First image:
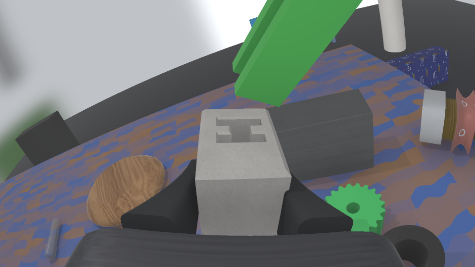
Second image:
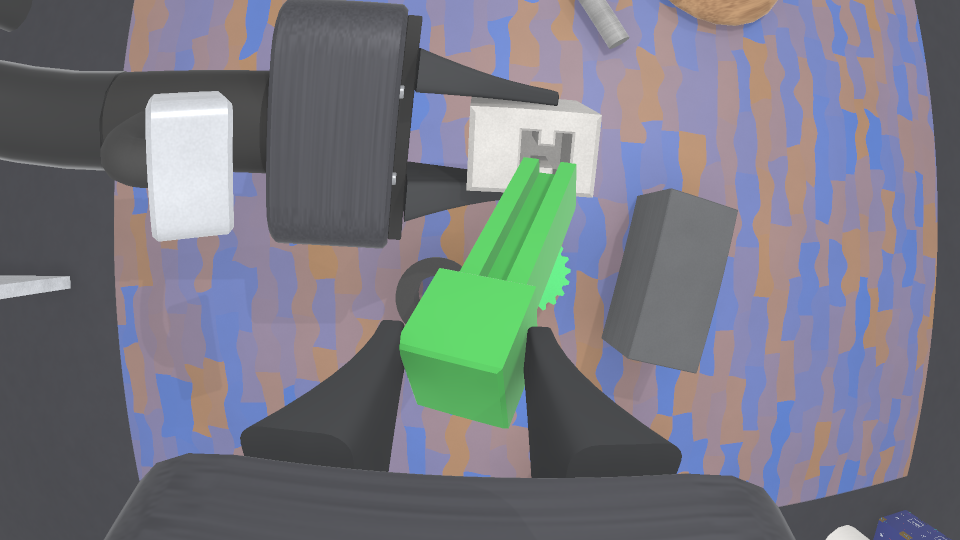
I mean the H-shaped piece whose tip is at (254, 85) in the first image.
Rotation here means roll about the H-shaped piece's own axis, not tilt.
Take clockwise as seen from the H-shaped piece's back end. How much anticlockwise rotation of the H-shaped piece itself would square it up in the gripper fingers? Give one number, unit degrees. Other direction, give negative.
-9

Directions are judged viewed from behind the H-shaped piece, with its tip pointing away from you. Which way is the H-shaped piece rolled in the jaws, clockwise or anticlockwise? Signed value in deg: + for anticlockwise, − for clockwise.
9

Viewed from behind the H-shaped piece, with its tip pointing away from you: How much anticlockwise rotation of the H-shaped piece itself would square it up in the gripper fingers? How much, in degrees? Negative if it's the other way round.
-9
